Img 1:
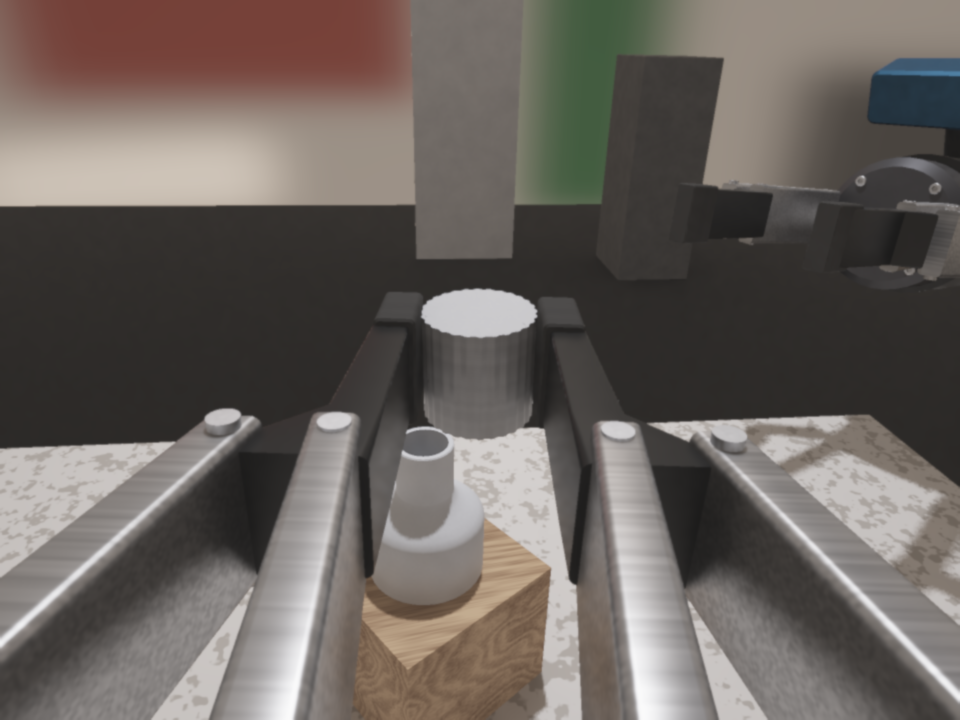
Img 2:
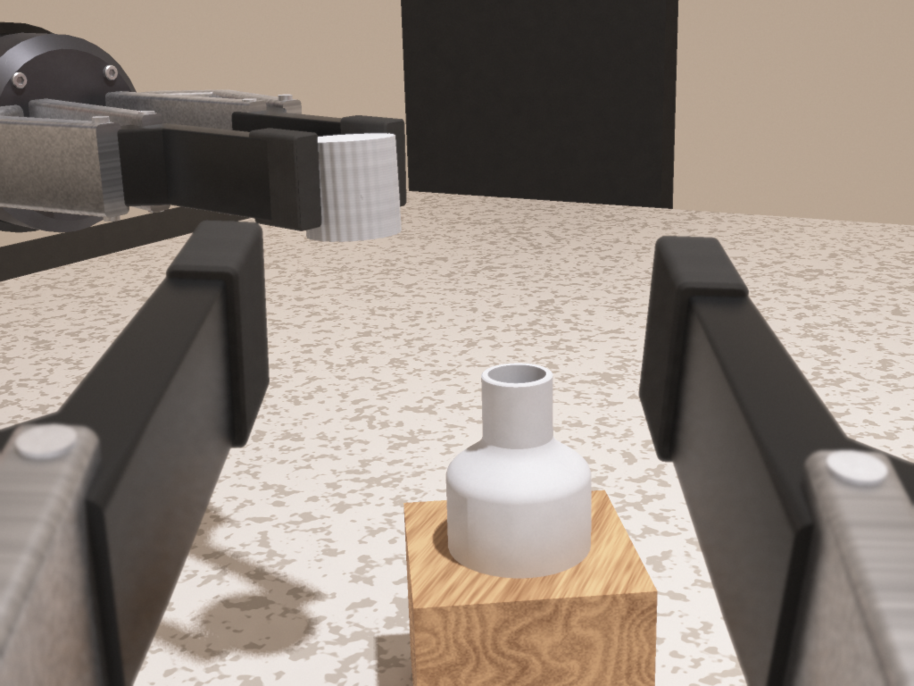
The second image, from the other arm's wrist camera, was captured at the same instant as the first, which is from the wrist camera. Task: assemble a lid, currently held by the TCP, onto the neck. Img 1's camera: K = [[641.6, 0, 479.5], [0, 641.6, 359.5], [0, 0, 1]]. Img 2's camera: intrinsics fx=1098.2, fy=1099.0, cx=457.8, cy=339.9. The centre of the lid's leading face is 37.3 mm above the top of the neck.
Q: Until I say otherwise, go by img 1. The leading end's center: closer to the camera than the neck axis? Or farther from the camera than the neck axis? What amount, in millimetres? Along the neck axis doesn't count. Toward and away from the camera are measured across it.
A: Closer, 41.7 mm
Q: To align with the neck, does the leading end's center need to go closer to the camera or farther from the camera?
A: Farther
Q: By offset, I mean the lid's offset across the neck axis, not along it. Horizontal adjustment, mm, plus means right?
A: -14.8 mm
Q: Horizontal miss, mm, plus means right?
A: 14.8 mm
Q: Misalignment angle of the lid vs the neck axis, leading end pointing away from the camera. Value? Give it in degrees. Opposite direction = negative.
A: 2
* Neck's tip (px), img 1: (424, 442)
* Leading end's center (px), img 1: (478, 408)
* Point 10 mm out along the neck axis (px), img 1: (423, 415)
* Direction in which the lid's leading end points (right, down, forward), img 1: [-0.01, 0.88, 0.48]
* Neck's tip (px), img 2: (516, 373)
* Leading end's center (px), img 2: (354, 233)
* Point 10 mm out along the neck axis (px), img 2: (516, 338)
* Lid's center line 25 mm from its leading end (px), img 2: (346, 139)
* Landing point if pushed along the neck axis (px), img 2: (361, 365)
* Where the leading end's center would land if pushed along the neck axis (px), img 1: (475, 530)
